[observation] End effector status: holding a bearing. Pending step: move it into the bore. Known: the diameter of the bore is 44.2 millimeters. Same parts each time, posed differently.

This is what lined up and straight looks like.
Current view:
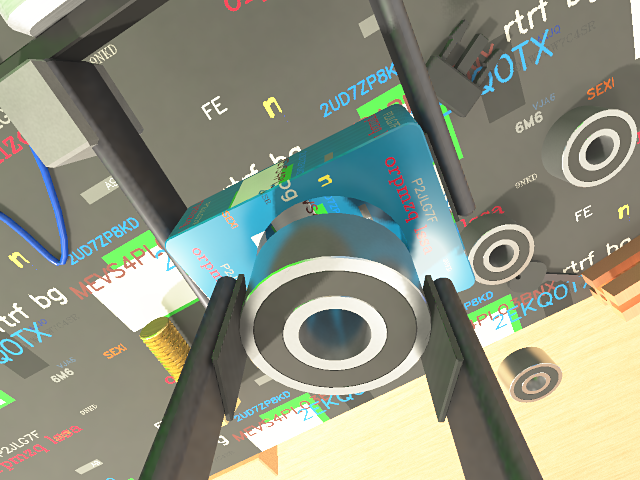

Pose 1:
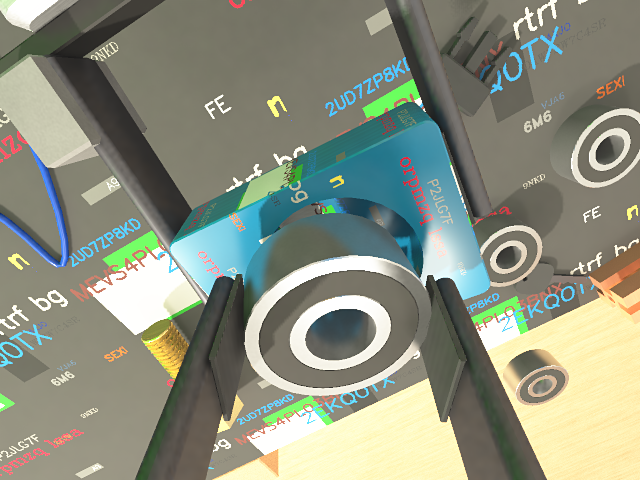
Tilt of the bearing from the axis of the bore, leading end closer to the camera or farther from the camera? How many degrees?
0.9° closer

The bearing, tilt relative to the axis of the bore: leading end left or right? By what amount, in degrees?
10.2° left

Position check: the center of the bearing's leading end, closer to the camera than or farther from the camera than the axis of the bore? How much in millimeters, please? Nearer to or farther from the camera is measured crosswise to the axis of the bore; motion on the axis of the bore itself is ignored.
1 mm farther
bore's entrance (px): (343, 269)
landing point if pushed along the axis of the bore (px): (326, 273)
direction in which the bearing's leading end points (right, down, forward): [-0.17, -0.54, 0.82]
